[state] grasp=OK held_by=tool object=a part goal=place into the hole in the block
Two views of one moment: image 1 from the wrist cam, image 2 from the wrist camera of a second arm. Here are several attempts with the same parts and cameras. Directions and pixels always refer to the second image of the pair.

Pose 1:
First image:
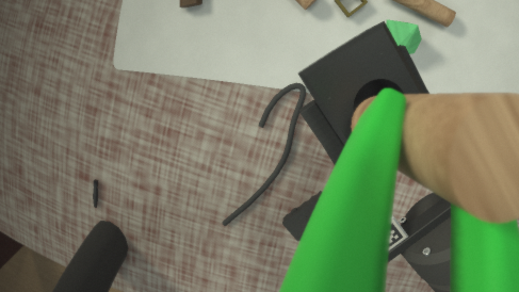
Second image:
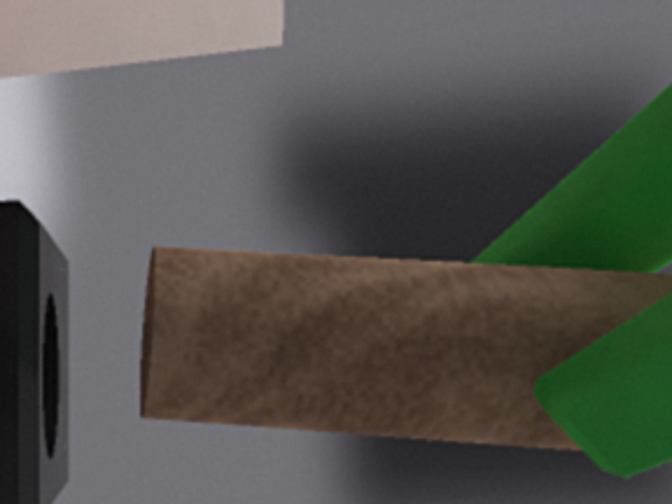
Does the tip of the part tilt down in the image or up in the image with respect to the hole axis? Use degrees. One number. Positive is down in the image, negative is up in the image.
-4

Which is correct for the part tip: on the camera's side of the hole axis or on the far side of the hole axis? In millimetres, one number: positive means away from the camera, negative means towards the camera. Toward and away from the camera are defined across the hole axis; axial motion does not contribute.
-2.9

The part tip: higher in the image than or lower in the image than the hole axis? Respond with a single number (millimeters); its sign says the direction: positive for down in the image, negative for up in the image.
-5.4

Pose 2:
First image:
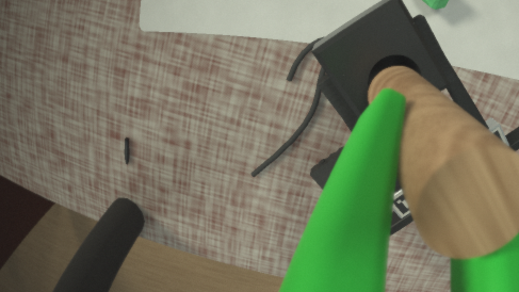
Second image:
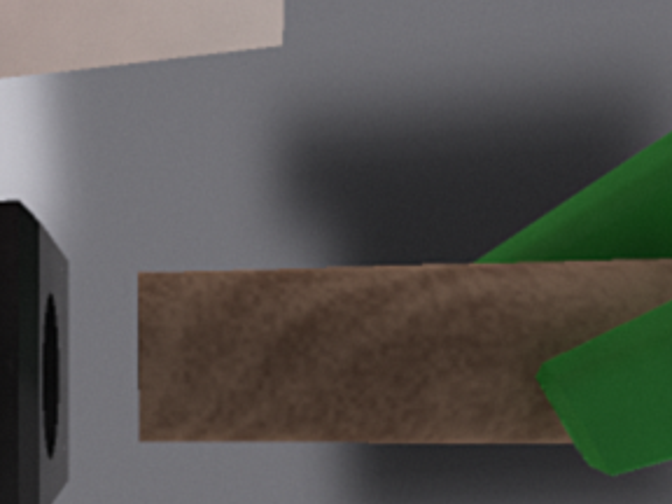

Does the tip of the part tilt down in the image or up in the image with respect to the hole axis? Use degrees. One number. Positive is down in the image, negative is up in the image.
+1

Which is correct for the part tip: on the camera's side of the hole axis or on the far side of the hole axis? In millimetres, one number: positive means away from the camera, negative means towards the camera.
-1.4

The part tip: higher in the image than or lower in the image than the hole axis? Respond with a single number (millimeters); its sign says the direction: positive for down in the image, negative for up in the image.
-2.4
